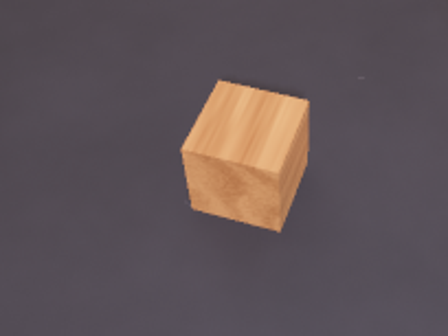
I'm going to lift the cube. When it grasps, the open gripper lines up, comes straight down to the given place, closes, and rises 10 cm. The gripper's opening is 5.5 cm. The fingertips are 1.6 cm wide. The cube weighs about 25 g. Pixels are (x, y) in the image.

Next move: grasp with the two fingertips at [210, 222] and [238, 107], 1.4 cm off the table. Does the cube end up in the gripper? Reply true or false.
true
